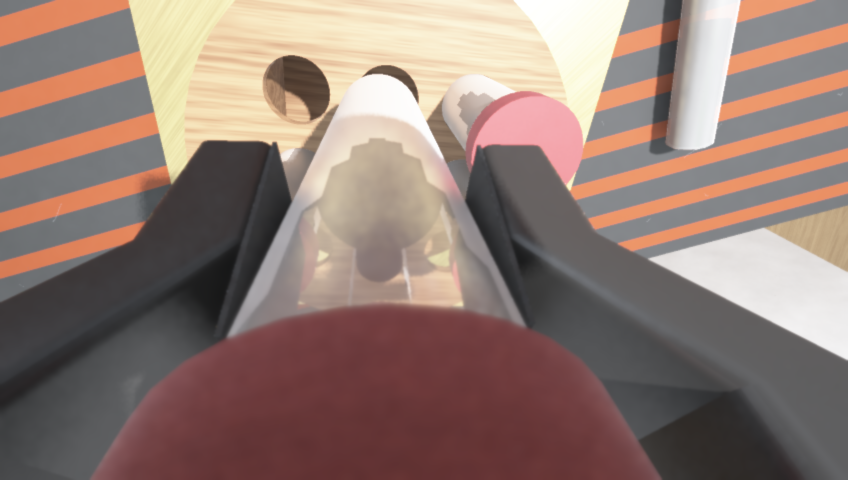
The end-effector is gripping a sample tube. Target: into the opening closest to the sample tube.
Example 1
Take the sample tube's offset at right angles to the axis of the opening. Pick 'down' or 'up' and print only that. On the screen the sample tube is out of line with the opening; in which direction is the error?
up

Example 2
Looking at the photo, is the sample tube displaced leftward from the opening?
Yes

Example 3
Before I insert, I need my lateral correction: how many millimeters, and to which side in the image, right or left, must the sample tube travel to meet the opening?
3.6 mm, right
